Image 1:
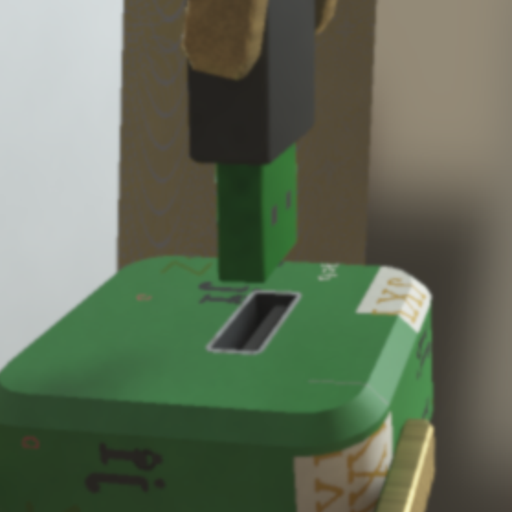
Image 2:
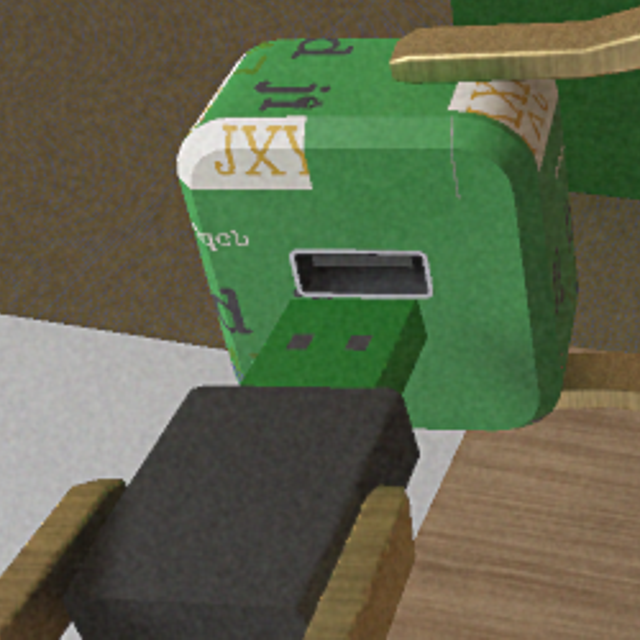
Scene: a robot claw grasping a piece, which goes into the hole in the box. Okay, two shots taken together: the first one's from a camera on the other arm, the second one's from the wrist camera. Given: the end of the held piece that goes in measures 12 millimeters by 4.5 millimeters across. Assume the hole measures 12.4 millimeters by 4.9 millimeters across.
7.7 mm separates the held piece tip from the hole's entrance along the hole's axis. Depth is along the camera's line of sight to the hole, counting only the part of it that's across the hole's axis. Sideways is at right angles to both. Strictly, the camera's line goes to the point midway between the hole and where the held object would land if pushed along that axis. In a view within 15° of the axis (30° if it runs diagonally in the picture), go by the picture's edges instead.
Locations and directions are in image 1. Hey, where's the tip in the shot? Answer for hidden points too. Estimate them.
(259, 261)
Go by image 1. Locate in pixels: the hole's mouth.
(256, 320)
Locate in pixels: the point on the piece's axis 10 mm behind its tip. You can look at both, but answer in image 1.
(258, 163)
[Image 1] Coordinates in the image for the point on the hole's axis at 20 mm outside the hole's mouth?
(244, 135)
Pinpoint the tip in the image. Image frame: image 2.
(359, 317)
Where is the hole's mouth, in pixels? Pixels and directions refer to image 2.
(361, 273)
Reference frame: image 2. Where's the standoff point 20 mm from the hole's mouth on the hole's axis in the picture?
(294, 438)
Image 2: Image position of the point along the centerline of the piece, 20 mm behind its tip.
(265, 497)
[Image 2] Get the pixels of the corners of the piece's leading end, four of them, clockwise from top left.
(290, 297), (418, 297), (429, 337), (303, 336)
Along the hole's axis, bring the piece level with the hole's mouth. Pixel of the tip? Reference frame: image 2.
(382, 260)
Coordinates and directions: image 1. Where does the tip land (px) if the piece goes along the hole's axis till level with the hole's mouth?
(264, 331)
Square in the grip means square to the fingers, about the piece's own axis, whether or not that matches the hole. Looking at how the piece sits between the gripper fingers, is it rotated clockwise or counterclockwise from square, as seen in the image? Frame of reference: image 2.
Counterclockwise
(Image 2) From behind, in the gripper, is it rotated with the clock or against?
against
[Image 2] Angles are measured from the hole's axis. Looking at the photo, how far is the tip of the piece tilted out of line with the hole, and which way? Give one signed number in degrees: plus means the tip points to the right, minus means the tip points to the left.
5°
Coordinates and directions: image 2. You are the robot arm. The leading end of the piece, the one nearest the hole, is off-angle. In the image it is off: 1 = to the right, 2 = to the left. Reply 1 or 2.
1
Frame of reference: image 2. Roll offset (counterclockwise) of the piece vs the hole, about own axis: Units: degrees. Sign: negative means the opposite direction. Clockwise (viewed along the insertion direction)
5
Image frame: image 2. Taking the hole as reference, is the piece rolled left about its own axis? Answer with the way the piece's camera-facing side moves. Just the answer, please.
Yes
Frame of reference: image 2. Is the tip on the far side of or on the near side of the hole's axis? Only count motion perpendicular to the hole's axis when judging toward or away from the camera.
Near side
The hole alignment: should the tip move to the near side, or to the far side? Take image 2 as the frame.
Far side
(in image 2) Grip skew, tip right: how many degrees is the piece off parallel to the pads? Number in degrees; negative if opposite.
5
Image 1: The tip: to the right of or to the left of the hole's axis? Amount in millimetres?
1 mm right
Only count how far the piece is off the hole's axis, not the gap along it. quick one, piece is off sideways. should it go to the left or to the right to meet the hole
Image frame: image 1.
to the left
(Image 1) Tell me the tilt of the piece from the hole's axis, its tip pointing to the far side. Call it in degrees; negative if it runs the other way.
-4
